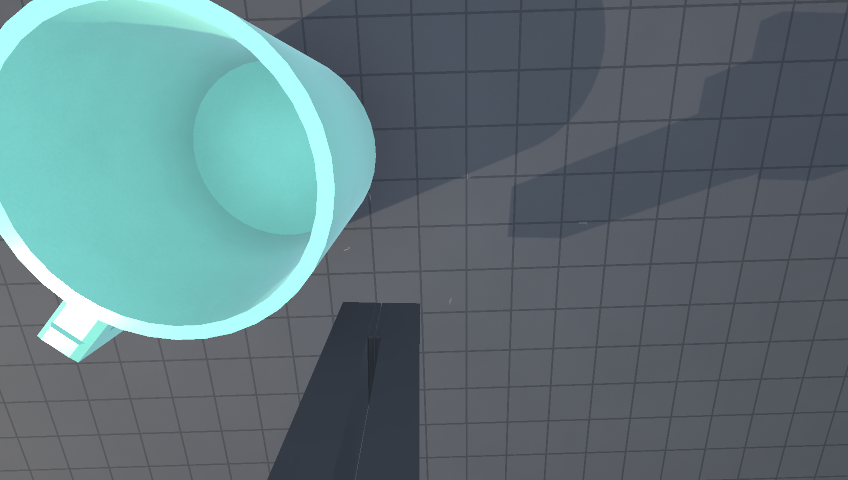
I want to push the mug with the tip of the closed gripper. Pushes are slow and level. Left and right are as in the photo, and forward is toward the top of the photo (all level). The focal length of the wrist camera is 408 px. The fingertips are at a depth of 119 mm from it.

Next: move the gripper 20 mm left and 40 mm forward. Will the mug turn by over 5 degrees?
Yes.
